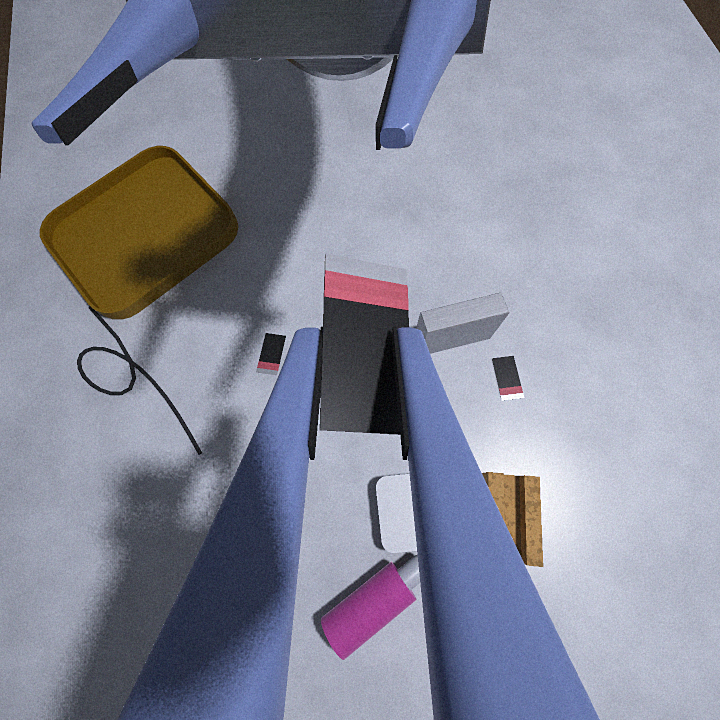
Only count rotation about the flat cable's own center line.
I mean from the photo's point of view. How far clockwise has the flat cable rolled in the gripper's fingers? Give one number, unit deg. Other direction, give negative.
19

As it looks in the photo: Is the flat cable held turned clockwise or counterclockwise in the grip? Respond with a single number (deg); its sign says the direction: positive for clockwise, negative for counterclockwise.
19
